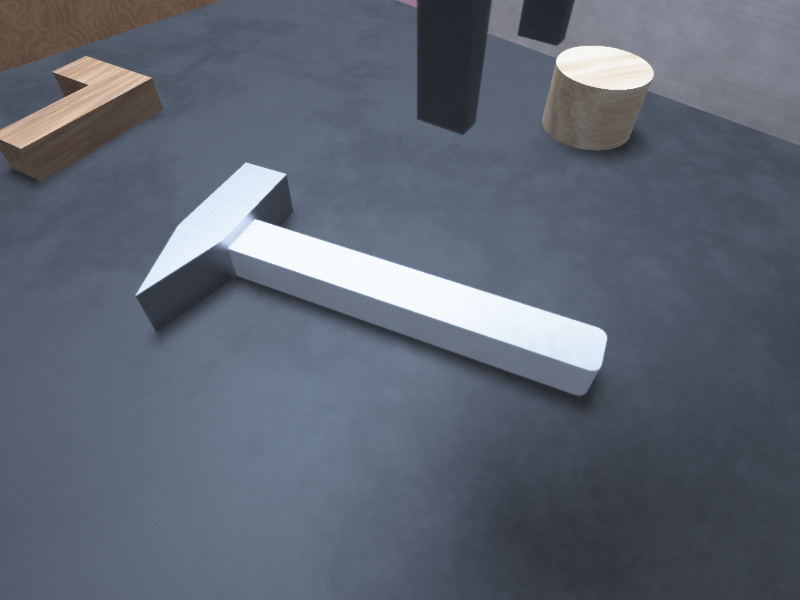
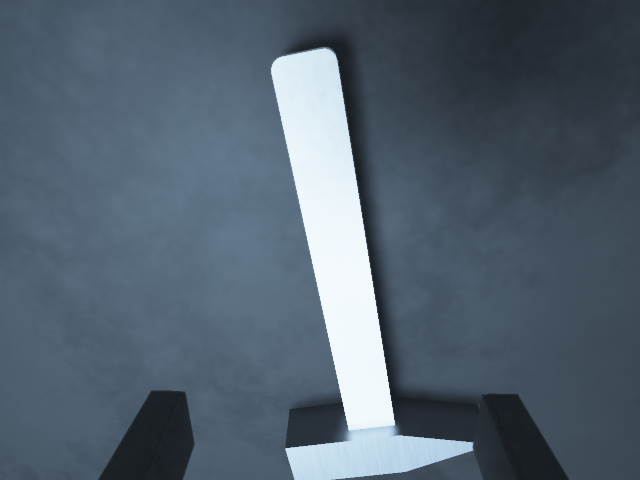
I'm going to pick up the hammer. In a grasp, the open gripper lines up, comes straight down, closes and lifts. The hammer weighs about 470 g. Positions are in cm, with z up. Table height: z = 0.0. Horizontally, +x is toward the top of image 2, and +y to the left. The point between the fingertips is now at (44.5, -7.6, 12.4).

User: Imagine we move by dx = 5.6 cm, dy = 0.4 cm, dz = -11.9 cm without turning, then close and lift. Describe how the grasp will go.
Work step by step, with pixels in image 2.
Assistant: Open fingertips: (250, 65) and (395, 64)
Their height above the table: 0.5 cm
Way in: clear.
The fingers overlap it by 1.4 cm from their tips.
Width at the pads: 2.4 cm
Once gripped, the pads press on it about 5° from head-on.
Weight: about 470 g
Center of mass: (365, 421), 17.6 cm horizontally from the middle of where it's gripped
That's more twist than the pads can resist.
Answer: It swings in the fingers, since they grip too far from its center of mass.

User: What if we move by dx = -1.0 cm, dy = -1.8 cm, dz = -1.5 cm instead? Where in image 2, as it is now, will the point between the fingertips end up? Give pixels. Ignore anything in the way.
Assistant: (410, 402)

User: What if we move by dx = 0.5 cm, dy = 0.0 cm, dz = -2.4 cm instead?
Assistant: (332, 326)

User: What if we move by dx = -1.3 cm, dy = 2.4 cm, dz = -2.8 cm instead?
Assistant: (239, 369)
